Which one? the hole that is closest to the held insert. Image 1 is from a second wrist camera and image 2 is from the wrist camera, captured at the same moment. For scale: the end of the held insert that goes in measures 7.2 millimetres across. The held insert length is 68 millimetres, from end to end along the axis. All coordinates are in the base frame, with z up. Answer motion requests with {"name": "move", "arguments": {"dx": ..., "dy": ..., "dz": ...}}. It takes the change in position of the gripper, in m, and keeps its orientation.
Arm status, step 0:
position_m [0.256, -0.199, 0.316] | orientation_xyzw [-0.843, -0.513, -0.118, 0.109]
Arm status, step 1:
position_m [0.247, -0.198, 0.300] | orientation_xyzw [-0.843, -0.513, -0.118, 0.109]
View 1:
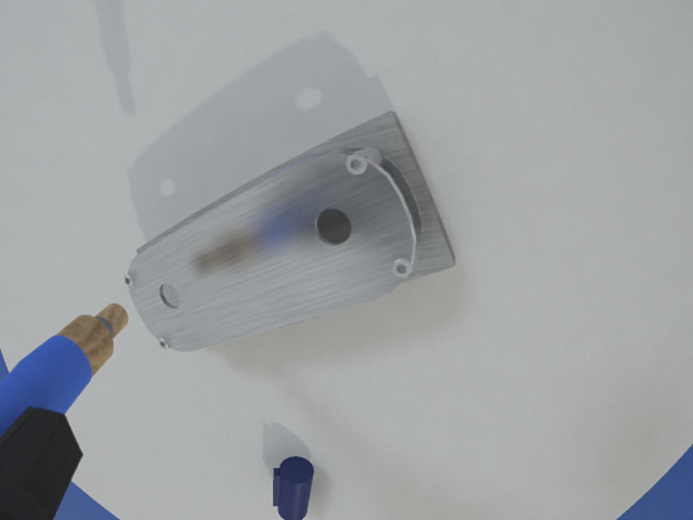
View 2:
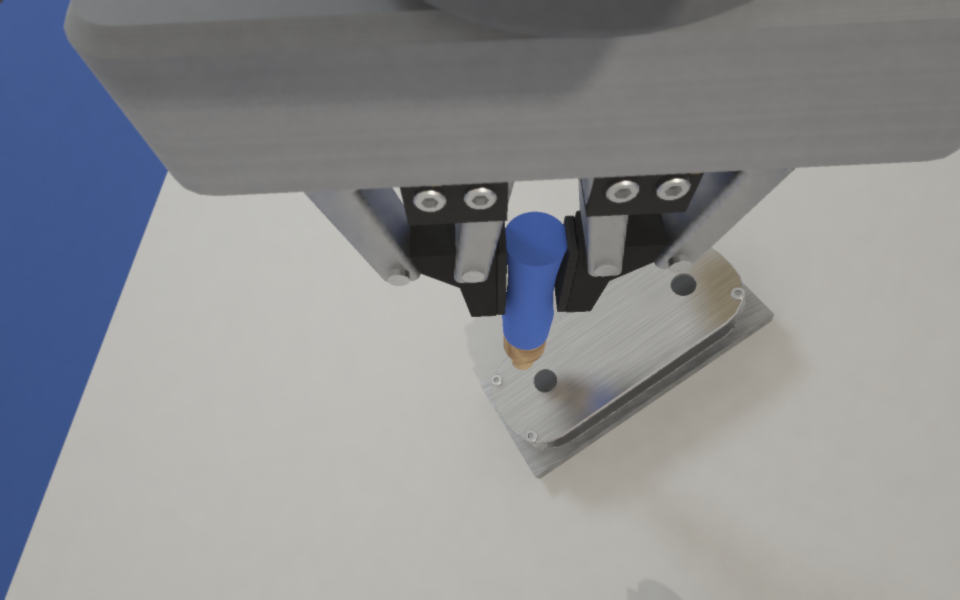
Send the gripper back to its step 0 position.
{"name": "move", "arguments": {"dx": 0.009, "dy": -0.001, "dz": 0.016}}
